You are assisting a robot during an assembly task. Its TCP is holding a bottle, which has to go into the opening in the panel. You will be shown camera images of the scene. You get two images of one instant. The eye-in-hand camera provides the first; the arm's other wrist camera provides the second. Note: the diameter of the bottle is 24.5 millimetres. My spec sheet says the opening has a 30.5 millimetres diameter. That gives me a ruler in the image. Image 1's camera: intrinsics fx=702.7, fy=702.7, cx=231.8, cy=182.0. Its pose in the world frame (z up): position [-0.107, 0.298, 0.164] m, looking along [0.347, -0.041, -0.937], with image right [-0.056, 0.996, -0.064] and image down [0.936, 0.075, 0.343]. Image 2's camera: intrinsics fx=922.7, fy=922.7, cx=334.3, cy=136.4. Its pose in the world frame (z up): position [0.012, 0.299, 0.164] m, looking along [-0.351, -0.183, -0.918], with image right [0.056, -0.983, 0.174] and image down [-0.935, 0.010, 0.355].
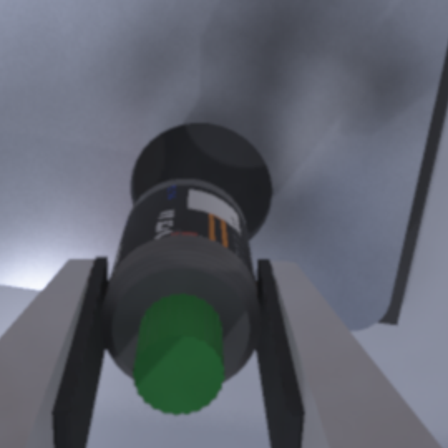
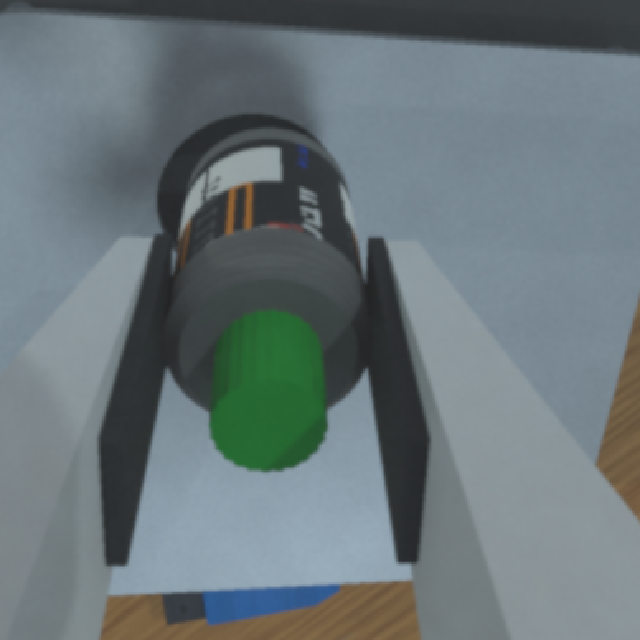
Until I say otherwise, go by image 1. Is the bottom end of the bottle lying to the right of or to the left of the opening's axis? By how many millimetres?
left, 0.5 mm

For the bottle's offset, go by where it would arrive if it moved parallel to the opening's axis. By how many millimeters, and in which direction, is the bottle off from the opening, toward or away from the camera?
5.6 mm away from the camera

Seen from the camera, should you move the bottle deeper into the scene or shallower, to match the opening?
Shallower

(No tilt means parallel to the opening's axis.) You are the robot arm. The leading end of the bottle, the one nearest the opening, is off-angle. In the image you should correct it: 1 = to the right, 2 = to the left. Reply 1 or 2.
1

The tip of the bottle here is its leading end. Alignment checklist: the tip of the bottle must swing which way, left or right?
right

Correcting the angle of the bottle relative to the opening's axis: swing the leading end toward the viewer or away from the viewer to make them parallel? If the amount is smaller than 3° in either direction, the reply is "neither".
toward

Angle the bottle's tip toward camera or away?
toward

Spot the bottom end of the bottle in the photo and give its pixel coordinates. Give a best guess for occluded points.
[186, 233]

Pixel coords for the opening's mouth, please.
[201, 191]

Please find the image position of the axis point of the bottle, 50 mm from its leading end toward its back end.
[179, 370]

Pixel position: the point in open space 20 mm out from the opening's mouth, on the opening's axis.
[189, 230]

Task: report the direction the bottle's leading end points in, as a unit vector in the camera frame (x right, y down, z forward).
[-0.04, -0.30, 0.95]

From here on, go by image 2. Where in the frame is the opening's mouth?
[250, 200]

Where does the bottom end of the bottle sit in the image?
[268, 196]

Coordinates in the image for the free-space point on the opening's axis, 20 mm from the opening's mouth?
[262, 258]

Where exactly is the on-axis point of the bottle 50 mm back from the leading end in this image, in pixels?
[268, 418]

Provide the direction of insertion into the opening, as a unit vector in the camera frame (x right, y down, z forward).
[-0.17, -0.36, 0.92]

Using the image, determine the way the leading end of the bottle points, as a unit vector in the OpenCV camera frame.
[-0.07, -0.40, 0.91]

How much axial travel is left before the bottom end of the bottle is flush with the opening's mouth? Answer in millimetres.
10.0 mm

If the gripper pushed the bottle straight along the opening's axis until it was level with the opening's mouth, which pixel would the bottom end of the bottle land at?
[261, 170]

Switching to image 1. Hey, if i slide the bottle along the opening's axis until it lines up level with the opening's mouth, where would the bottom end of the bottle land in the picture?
[191, 214]

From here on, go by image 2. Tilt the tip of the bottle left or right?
Left

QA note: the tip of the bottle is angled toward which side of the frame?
Right
